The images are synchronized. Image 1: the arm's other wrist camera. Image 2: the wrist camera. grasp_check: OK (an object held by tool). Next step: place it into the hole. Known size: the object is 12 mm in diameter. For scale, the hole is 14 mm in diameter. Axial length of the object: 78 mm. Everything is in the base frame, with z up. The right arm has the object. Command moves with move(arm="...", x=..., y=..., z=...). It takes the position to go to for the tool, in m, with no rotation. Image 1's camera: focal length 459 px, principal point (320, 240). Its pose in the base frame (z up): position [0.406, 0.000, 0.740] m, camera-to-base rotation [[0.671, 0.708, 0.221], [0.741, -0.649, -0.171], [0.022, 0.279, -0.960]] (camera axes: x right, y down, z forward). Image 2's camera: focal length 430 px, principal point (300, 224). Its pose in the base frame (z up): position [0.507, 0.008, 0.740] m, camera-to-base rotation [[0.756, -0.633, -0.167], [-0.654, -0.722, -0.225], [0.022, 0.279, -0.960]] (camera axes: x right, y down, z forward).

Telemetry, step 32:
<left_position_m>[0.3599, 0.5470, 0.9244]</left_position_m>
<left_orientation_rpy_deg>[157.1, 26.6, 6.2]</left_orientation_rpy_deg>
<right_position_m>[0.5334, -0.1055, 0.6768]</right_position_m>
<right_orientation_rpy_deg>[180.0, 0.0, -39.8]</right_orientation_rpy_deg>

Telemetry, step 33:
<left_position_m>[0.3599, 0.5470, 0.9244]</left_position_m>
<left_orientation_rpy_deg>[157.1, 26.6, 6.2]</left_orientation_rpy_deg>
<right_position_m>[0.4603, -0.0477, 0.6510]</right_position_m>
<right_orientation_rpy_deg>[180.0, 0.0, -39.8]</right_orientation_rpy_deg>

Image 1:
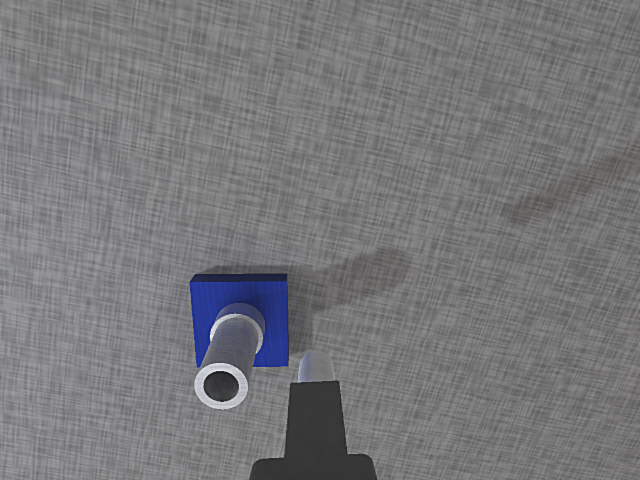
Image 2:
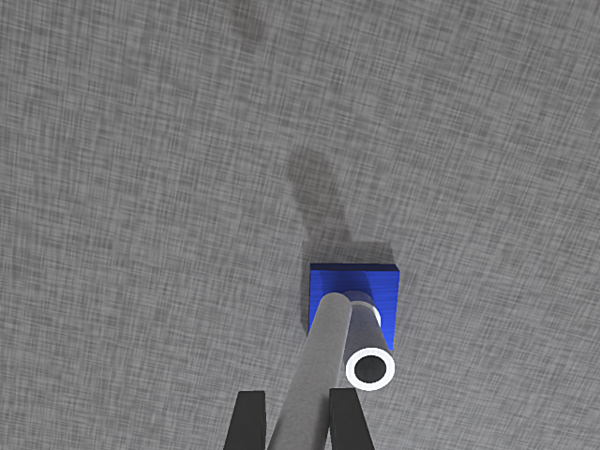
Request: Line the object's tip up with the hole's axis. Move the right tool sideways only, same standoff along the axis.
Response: move(arm="right", x=0.4489, y=-0.0874, z=0.6510)
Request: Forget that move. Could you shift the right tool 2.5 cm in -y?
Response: move(arm="right", x=0.4603, y=-0.0727, z=0.6510)
